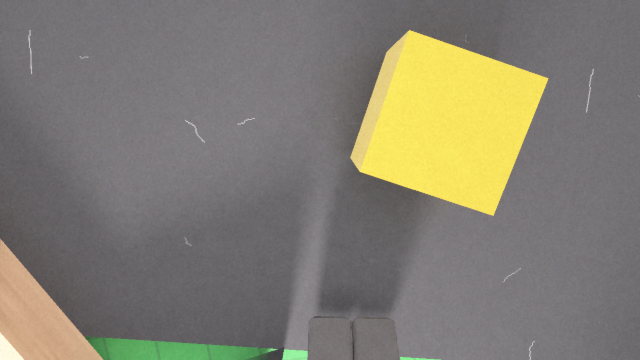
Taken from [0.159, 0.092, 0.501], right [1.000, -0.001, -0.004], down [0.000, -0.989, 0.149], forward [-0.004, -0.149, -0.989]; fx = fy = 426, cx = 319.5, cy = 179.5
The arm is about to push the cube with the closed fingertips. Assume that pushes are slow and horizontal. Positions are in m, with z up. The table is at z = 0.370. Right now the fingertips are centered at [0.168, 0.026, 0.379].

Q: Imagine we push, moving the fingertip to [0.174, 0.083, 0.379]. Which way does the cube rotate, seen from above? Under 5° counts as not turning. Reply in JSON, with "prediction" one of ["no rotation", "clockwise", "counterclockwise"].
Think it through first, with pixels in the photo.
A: The push goes from [349, 332] to [373, 147].
In the photo, it goes mostly up.
The center of mass is at [433, 124]. Projected to the push's height, it's at [426, 123].
The push's line passes left of the center of mass.
Pushing up, left of the center of mass, turns it clockwise.
Answer: {"prediction": "clockwise"}

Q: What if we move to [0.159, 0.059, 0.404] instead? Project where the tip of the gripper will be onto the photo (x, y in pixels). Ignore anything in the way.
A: [324, 255]

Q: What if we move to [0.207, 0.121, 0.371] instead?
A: [487, 14]

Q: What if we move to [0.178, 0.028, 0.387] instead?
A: [388, 339]
